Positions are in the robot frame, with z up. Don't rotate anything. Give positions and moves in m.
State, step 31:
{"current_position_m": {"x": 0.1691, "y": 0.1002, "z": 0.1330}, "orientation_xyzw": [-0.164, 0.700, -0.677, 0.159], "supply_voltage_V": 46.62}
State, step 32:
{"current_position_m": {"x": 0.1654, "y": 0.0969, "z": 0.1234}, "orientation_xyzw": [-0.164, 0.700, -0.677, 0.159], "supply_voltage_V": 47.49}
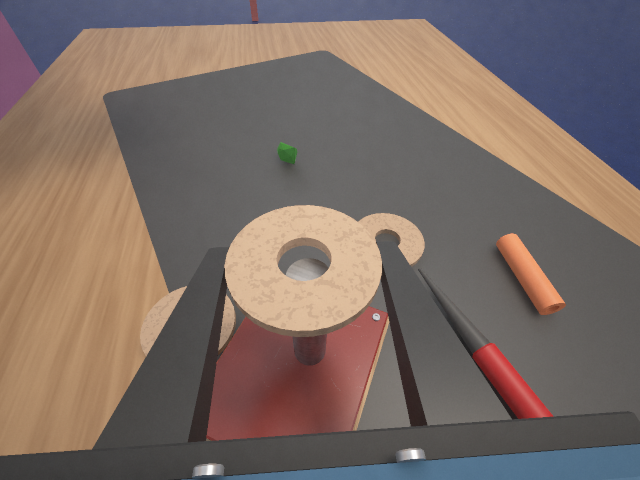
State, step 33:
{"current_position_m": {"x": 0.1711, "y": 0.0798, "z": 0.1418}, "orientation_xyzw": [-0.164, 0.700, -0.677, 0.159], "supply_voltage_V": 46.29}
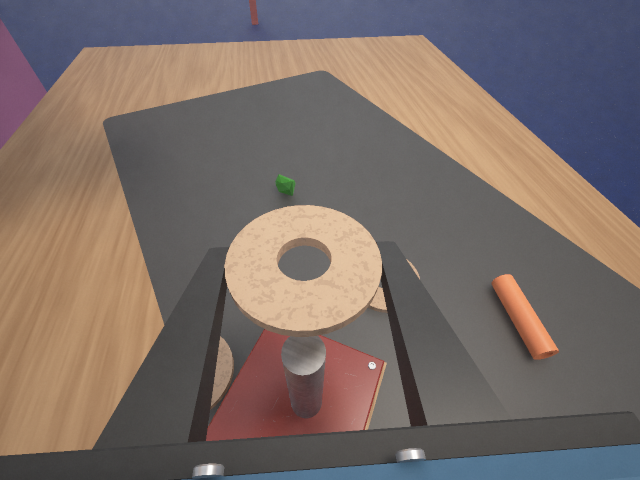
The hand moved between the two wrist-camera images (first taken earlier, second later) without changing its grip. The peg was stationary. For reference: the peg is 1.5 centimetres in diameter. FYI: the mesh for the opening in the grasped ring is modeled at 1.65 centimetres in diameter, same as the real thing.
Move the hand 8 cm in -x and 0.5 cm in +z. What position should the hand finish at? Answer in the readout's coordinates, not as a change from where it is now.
{"x": 0.0911, "y": 0.0798, "z": 0.1468}
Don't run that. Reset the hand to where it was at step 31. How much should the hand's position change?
{"x": -0.0020, "y": 0.0204, "z": -0.0088}
